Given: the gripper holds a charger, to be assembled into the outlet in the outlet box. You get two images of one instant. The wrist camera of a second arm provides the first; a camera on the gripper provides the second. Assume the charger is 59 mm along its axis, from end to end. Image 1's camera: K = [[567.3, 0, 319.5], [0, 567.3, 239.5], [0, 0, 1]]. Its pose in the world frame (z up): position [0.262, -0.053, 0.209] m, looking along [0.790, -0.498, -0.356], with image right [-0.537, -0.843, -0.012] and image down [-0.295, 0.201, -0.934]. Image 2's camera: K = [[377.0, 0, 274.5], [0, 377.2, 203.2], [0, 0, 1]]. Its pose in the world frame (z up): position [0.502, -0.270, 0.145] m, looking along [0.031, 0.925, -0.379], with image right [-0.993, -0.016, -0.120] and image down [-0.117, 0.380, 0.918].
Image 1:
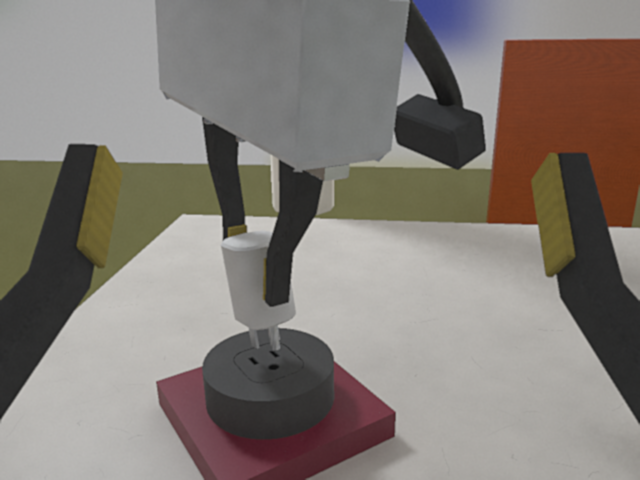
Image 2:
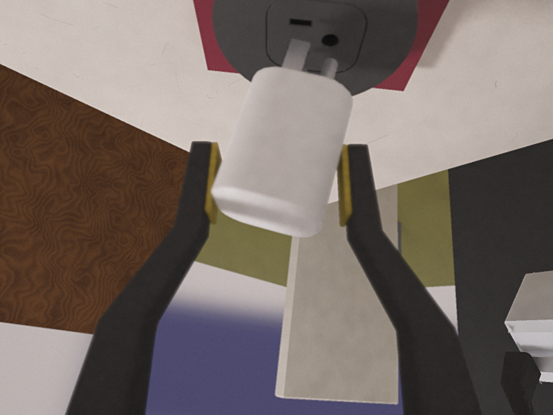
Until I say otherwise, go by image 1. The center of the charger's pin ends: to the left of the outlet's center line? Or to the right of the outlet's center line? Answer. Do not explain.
Right

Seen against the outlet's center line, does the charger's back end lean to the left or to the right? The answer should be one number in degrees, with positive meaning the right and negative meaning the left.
-6.5

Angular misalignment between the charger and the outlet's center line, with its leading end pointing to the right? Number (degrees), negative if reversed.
6.5

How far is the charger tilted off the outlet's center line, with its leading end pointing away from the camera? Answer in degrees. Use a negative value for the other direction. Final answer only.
-7.0

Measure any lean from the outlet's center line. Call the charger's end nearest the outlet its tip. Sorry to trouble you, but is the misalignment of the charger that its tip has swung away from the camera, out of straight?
No

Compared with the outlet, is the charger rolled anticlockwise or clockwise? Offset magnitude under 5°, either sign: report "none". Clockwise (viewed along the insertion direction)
none

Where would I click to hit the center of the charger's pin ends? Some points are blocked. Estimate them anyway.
(270, 346)

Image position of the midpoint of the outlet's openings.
(268, 361)

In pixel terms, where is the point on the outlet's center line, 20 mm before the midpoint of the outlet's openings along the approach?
(266, 328)

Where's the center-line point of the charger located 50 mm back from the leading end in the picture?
(254, 256)

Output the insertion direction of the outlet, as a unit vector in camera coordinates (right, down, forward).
[0.01, 0.93, 0.36]

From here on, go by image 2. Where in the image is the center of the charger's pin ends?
(314, 58)

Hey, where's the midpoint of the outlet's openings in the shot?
(313, 39)

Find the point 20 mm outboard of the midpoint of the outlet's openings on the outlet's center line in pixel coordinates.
(308, 84)

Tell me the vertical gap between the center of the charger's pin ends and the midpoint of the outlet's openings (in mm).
9.7 mm

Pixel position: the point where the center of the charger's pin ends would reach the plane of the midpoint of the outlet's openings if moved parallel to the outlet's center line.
(316, 37)

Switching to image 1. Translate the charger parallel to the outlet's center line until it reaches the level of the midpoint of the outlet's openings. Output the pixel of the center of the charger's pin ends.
(271, 361)
